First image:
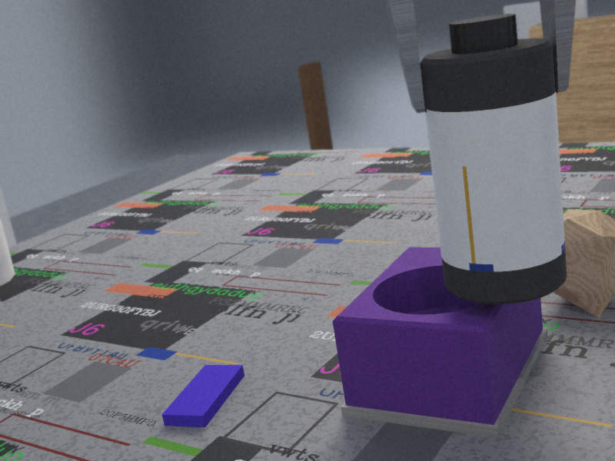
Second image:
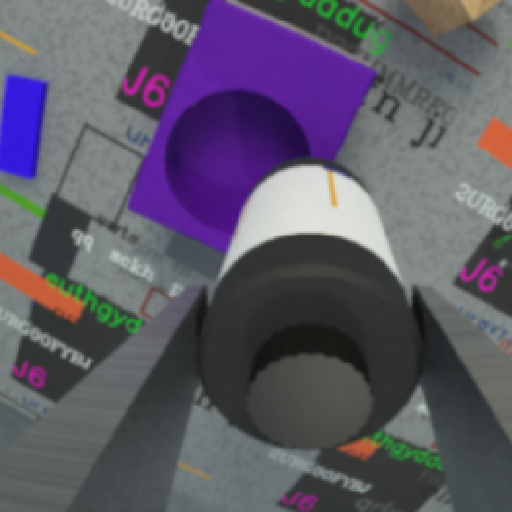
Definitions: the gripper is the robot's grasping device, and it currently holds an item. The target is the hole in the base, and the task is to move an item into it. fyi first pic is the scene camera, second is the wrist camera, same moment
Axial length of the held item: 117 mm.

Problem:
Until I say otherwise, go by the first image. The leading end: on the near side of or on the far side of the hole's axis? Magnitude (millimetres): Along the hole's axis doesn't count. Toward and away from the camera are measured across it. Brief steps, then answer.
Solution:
The first image: leading end at [504, 281], hole at [435, 288]
The second image: leading end at [309, 221], hole at [236, 163]
Let g be the gap along the axis, d the offset away from the first image's camera, and s the offset to the right in the first image
s ≈ 32.2 mm
In the first image it looks -0.3 mm out along the axis: 0.93 g + 0.38 d - 0.02 s = -0.3
In the second image it looks 6.1 mm out along the axis: 0.27 g - 0.88 d - 0.39 s = 6.1
Solving: g = 8.0 mm, d = -18.7 mm
Answer: Near side, 18.7 mm

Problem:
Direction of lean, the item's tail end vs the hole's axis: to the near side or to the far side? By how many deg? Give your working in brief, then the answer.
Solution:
Leading end at [504, 281]
50 mm back along its center line: [495, 175]
If it were straight, that would be at [495, 175]
The difference has a component of 0.0 px to the far side
At about 0.59 px/mm, that's 0.0 / 0.59 = 0.0 mm
Its tail end leans asin(0.0 / 50) = 0° that way
Answer: 0 degrees

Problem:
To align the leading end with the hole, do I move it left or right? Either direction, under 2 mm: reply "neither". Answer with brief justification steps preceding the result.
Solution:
Leading end at [504, 281], hole at [435, 288]
Gap along the axis ≈ 7.9 mm
Pushed straight in, it lands at [506, 297]
Its miss has a component of 69.6 px right
Scale that way ≈ 2.16 px/mm
Offset = 69.6 / 2.16 = 32.2 mm
Answer: Left

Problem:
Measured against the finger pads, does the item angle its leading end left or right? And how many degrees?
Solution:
0 degrees
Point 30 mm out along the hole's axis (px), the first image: [428, 230]
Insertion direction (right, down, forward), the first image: [0.15, 0.94, 0.29]
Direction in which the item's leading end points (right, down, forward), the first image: [0.15, 0.94, 0.29]
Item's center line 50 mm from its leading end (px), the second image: [309, 273]
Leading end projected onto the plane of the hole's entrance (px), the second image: [309, 214]

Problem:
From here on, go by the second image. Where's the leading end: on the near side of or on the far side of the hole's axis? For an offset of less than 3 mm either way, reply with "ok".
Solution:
Far side

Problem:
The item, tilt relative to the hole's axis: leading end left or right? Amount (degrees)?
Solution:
0 degrees
